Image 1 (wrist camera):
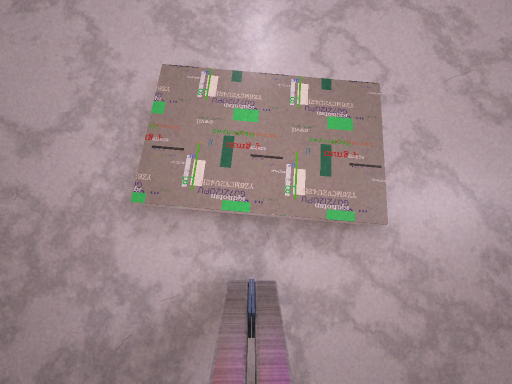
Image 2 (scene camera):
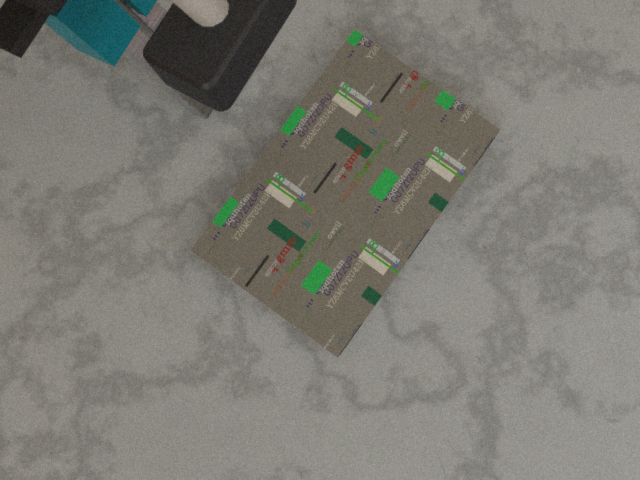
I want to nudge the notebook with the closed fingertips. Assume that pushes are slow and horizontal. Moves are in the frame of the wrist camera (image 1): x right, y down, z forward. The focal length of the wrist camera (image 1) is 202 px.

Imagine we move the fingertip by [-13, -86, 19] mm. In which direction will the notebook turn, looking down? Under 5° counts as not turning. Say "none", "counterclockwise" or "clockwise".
clockwise
